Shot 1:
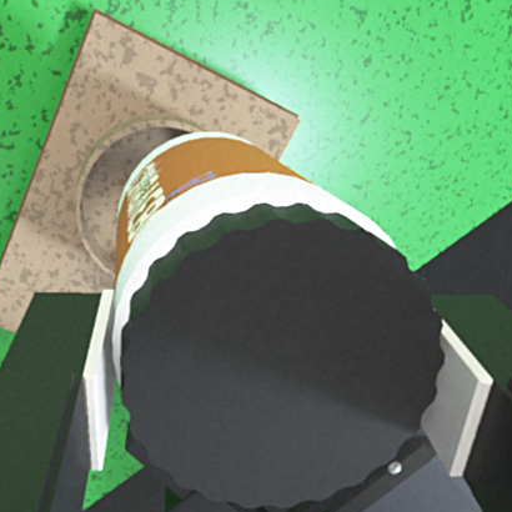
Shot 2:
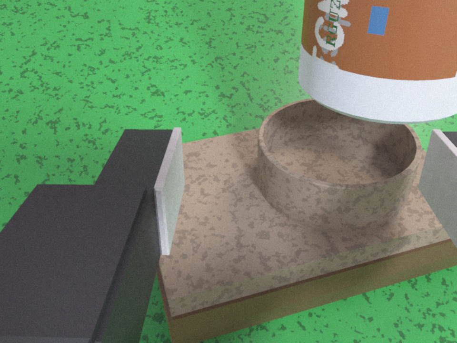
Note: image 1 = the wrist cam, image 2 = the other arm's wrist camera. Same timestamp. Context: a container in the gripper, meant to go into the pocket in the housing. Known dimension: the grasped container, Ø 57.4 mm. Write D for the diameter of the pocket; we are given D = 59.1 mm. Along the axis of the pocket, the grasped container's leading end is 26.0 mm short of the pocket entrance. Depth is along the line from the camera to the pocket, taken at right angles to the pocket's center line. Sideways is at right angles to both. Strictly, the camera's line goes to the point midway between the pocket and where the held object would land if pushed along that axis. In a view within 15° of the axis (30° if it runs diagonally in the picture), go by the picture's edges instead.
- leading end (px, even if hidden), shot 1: (204, 222)
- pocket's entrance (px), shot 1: (160, 211)
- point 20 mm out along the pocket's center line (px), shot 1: (165, 226)
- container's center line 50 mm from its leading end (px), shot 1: (226, 268)
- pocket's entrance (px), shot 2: (337, 136)
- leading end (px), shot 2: (381, 85)
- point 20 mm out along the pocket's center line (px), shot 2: (344, 91)
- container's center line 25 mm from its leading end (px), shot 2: (396, 11)
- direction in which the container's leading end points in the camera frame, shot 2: [0.02, 0.81, 0.59]
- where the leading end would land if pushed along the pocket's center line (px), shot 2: (368, 146)
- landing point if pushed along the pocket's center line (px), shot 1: (193, 203)
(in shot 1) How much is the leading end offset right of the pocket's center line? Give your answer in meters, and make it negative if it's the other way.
0.0123
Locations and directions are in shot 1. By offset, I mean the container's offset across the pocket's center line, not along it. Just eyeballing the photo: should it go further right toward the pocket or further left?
It should go further left.
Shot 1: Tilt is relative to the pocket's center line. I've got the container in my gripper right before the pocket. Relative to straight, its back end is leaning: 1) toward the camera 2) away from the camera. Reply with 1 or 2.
1
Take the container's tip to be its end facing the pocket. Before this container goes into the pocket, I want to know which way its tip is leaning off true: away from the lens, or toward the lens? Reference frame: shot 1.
Away from the lens
